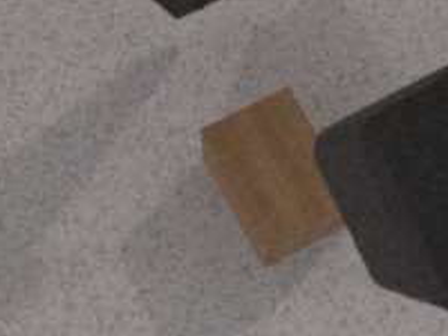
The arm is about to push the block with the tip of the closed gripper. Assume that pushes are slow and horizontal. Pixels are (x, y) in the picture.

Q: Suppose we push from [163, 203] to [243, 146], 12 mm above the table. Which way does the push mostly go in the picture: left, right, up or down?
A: right

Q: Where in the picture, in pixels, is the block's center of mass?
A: [275, 179]

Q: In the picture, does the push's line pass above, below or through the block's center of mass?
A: Above it

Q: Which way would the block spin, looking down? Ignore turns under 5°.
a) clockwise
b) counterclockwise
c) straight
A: a
